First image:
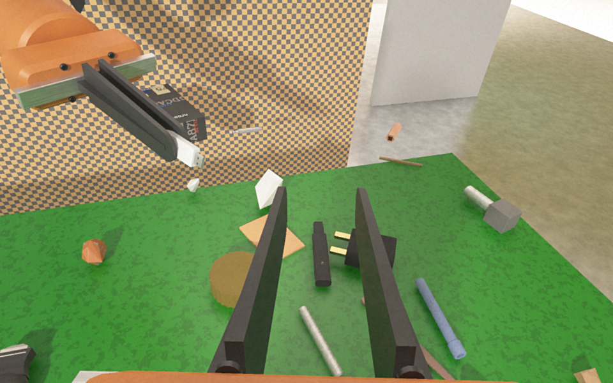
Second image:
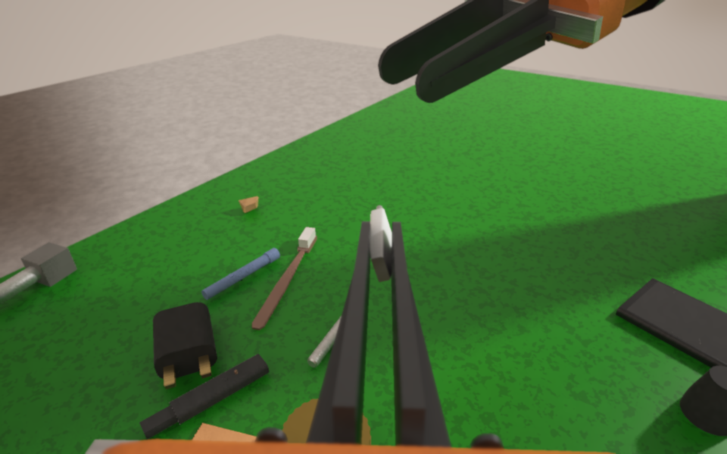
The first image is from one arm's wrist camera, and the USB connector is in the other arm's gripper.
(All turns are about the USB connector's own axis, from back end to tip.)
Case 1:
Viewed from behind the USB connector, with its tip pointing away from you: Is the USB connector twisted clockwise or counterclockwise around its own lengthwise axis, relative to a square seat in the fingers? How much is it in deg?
Counterclockwise, 16.4°

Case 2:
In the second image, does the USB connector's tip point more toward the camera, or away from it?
Away

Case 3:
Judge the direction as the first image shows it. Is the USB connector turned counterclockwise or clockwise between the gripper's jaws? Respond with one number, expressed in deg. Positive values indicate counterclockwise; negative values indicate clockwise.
-16.4

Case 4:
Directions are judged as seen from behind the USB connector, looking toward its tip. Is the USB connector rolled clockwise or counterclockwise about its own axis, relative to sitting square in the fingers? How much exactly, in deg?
Counterclockwise, 16.4°
